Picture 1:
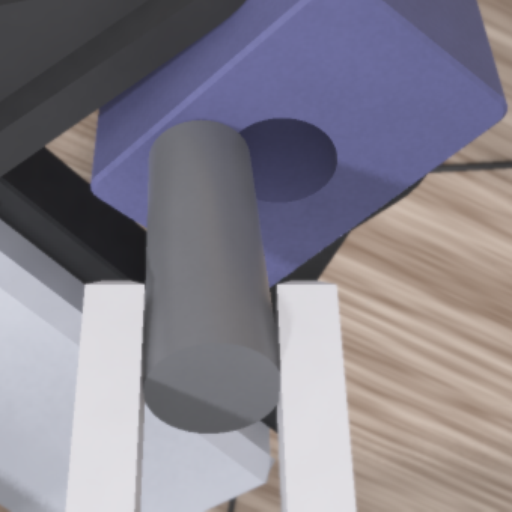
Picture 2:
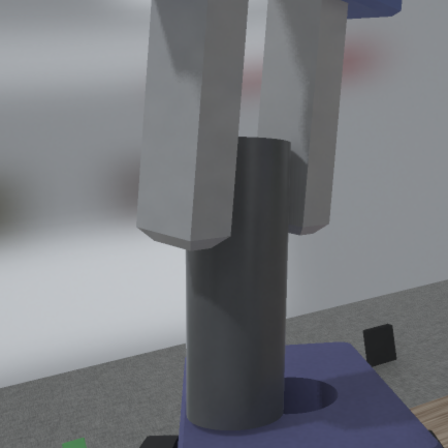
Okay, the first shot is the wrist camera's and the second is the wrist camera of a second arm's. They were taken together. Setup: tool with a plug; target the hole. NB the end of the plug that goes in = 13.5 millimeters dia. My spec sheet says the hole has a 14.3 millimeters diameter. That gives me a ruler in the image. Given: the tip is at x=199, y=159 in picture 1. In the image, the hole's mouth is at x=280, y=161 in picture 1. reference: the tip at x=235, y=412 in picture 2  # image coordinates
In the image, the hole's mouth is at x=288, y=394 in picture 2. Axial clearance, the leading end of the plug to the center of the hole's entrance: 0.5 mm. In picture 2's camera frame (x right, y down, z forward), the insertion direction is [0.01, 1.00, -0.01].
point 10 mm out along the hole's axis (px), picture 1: x=284, y=218
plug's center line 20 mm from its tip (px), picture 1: x=206, y=276
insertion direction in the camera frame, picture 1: [0.00, -0.61, 0.79]
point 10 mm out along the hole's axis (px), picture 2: x=288, y=324
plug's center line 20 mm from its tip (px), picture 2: x=237, y=259
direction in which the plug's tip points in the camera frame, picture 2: [0.00, 1.00, -0.06]
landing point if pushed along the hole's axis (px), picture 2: x=235, y=415
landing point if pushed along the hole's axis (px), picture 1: x=199, y=156
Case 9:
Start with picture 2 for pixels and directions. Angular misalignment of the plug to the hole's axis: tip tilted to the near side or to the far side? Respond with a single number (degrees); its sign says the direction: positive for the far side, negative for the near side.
-3
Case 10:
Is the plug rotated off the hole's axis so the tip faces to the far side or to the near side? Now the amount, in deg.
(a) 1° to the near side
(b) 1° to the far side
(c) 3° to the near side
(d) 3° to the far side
c
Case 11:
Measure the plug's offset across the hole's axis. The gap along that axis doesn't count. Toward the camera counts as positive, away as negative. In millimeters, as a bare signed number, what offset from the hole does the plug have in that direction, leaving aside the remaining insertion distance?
7.1
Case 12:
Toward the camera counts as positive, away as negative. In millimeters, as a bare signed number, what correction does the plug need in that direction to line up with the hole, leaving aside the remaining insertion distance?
-7.1
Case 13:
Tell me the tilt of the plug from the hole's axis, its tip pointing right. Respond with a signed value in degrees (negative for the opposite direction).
-1
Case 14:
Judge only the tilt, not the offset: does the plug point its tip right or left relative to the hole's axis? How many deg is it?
1° left
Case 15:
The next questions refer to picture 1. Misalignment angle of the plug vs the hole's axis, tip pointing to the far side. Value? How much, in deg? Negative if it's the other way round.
1
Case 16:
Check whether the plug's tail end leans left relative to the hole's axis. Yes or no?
no
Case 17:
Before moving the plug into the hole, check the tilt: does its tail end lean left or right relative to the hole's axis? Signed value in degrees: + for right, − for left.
3
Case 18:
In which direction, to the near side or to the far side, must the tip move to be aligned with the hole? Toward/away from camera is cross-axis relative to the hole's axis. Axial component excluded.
far side
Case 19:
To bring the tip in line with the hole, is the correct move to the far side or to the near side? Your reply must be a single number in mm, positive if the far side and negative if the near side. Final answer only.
1.1
